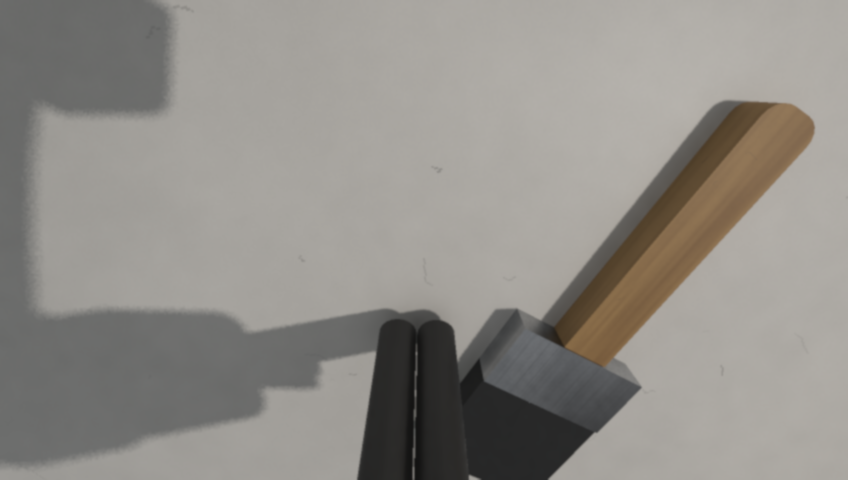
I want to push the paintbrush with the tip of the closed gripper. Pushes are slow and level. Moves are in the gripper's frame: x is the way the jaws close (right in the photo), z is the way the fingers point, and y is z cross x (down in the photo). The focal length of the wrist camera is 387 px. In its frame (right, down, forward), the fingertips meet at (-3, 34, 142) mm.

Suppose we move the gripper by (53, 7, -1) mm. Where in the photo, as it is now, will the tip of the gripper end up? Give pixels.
(557, 349)

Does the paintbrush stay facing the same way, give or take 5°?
Yes.

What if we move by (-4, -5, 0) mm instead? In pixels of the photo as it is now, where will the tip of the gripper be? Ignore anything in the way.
(405, 319)

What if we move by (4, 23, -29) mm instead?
(426, 444)
